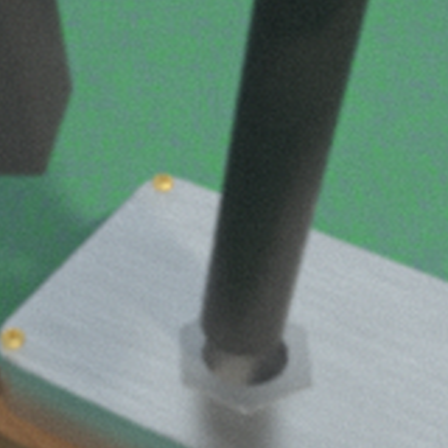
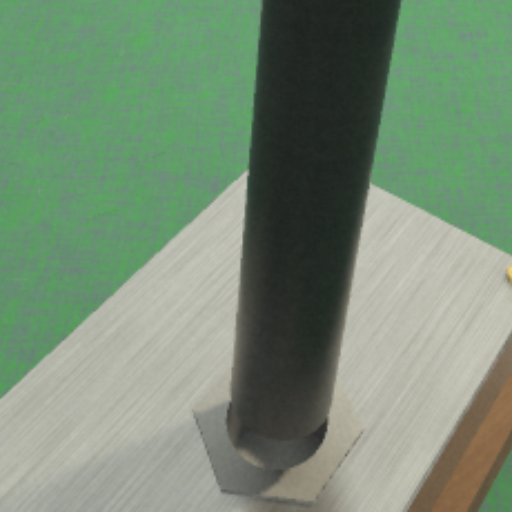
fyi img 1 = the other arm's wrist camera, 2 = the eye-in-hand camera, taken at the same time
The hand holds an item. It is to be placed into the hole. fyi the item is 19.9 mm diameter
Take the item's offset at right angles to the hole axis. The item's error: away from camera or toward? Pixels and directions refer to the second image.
Toward the camera.
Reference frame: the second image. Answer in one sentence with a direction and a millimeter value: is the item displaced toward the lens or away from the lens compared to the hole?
It is displaced 1.7 mm toward the lens.
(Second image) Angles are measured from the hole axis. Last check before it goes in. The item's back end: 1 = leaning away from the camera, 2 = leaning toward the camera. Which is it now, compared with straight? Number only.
1
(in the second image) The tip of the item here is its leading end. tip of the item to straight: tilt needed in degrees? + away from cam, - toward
+3.2°
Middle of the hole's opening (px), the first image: (245, 353)
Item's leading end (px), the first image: (242, 322)
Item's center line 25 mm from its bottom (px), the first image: (257, 249)
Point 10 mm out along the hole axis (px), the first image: (248, 323)
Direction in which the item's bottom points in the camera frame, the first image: [-0.12, 0.68, 0.72]
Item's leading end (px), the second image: (281, 391)
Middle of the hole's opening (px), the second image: (277, 418)
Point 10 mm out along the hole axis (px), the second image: (275, 389)
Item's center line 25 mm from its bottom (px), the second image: (292, 303)
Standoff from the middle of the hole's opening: 11.9 mm
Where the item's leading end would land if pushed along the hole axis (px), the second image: (282, 426)
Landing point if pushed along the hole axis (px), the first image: (239, 357)
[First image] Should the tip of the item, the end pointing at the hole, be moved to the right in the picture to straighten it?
Yes
